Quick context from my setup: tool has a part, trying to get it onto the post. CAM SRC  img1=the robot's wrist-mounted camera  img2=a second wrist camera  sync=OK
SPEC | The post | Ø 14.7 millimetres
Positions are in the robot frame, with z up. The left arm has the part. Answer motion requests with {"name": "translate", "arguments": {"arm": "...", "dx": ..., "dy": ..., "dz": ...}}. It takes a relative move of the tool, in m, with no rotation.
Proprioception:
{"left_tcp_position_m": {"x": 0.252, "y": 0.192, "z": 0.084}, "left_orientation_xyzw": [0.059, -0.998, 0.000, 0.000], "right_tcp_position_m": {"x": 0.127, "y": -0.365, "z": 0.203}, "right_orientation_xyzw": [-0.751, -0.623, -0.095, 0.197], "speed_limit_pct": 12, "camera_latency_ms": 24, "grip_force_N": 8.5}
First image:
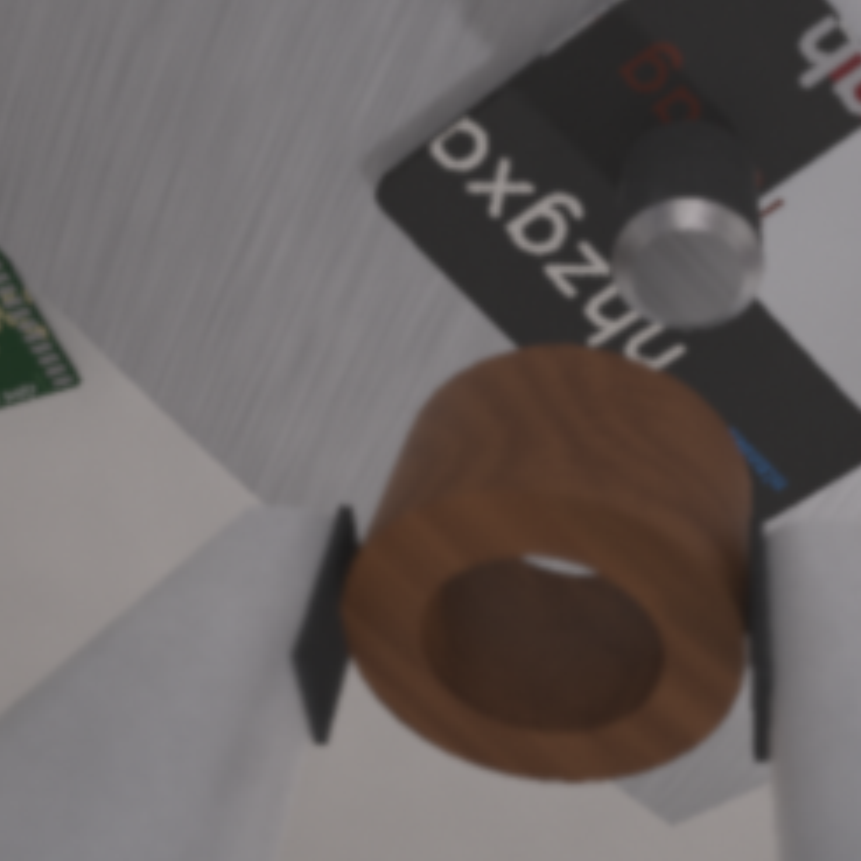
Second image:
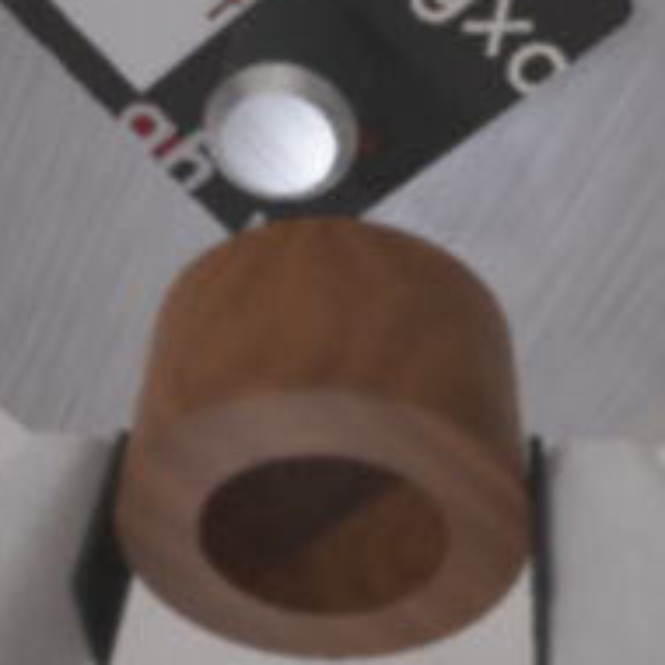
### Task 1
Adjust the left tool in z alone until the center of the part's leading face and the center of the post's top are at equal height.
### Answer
{"name": "translate", "arguments": {"arm": "left", "dx": 0.000, "dy": 0.000, "dz": -0.032}}

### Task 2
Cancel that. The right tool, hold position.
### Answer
{"name": "translate", "arguments": {"arm": "right", "dx": 0.000, "dy": 0.000, "dz": 0.000}}
